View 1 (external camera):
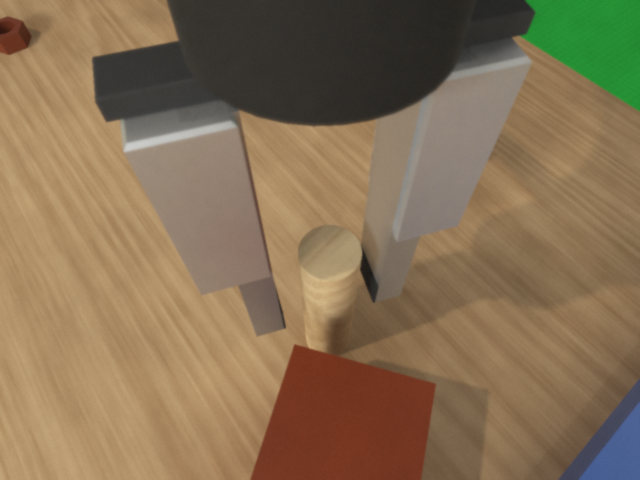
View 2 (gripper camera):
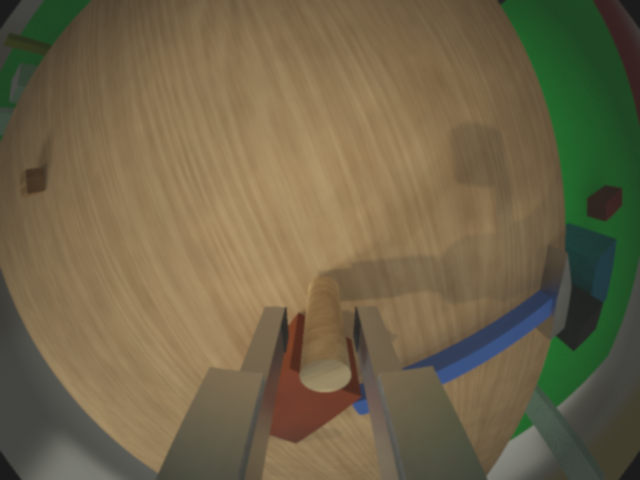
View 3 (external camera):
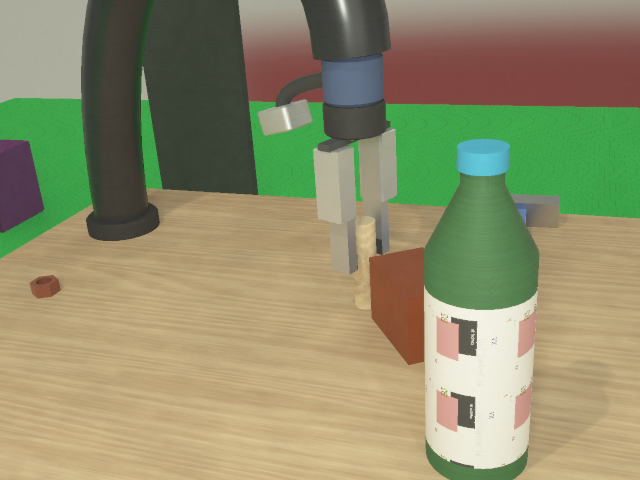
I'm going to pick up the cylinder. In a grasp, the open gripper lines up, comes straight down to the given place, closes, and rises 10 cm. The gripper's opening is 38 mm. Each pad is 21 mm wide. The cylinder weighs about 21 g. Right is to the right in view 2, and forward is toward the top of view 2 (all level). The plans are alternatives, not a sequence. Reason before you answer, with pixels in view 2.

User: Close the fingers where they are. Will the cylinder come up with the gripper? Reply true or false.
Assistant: Open fingertips: [288, 322] and [353, 321]
Their height above the table: 47 mm
Way in: clear.
The fingers overlap it by 40 mm from their tips.
Width at the pads: 22 mm
Once gripped, the pads press on it head-on.
Weight: about 21 g
Center of mass: [324, 322], 3 mm horizontally from the middle of where it's gripped
The pads can hold that.
Answer: true

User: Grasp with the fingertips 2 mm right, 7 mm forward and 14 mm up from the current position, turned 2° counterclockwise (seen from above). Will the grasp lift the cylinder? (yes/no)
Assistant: Open fingertips: [288, 327] and [362, 325]
Their height above the table: 62 mm
Way in: clear.
The fingers overlap it by 26 mm from their tips.
Width at the pads: 22 mm
Once gripped, the pads press on it head-on.
Weight: about 21 g
Center of mass: [324, 322], 7 mm horizontally from the middle of where it's gripped
The pads can hold that.
Answer: yes

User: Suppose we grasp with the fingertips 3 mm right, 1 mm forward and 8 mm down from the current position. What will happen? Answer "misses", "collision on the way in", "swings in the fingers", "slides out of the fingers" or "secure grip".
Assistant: Open fingertips: [293, 314] and [356, 313]
Their height above the table: 40 mm
Way in: clear.
The fingers overlap it by 48 mm from their tips.
Width at the pads: 22 mm
Once gripped, the pads press on it head-on.
Weight: about 21 g
Center of mass: [324, 322], 4 mm horizontally from the middle of where it's gripped
The pads can hold that.
Answer: secure grip

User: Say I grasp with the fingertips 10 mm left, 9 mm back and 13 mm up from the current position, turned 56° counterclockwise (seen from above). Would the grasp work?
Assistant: Open fingertips: [285, 366] and [321, 325]
Their height above the table: 60 mm
Way in: a finger hits the cylinder at [329, 359].
Answer: No.

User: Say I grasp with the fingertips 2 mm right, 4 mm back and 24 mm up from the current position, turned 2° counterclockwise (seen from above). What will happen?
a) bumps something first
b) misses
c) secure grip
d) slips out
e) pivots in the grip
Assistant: Open fingertips: [287, 355] and [363, 352]
Their height above the table: 71 mm
Way in: clear.
The fingers overlap it by 16 mm from their tips.
Width at the pads: 22 mm
Once gripped, the pads press on it head-on.
Weight: about 21 g
Center of mass: [324, 322], 2 mm horizontally from the middle of where it's gripped
The pads can hold that.
Answer: c
